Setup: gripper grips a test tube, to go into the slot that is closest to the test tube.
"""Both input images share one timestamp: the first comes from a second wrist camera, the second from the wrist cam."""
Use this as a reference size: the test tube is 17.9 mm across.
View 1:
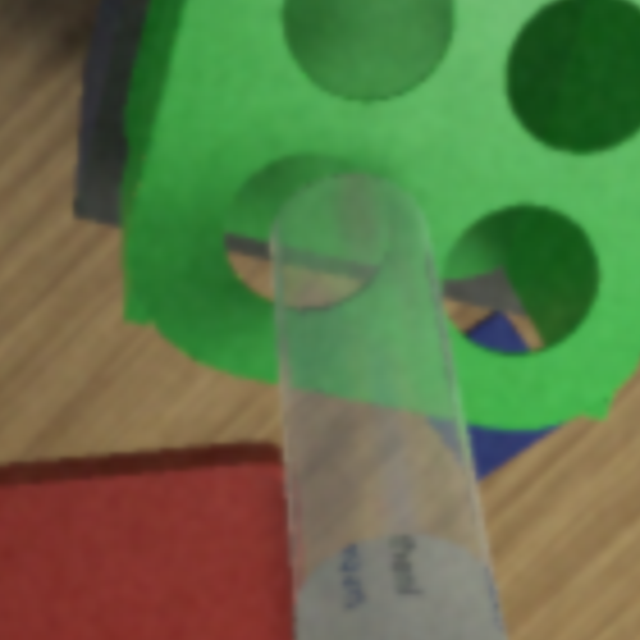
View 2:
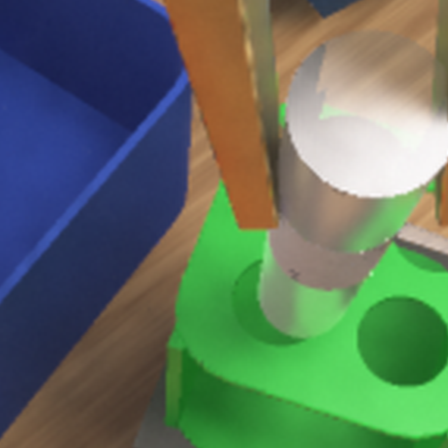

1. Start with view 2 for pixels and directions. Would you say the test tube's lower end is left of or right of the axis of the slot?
right

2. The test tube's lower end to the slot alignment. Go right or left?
left

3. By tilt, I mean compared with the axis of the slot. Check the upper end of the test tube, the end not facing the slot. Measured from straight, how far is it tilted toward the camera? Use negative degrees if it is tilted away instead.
14°

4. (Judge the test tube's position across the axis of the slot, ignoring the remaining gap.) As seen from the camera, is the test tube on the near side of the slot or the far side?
far

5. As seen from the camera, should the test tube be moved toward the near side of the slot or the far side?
near

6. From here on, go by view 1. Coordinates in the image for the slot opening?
[309, 233]

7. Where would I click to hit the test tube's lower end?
[349, 236]

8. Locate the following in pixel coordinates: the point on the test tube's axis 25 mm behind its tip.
[366, 369]

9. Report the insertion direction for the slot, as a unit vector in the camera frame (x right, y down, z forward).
[-0.19, -0.37, 0.91]

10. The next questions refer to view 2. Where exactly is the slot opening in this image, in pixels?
[280, 300]

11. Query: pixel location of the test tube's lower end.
[303, 293]

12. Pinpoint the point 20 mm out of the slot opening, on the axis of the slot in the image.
[290, 258]

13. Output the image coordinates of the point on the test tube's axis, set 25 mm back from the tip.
[312, 271]

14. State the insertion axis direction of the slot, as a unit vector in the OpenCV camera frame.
[-0.15, 0.45, 0.88]

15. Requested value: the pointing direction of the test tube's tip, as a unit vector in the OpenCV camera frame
[-0.10, 0.22, 0.97]

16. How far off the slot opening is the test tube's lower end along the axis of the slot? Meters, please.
0.003 m

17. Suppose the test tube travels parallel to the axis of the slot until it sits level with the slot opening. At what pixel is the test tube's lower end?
[302, 299]

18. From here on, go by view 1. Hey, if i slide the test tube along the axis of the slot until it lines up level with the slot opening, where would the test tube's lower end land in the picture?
[346, 227]
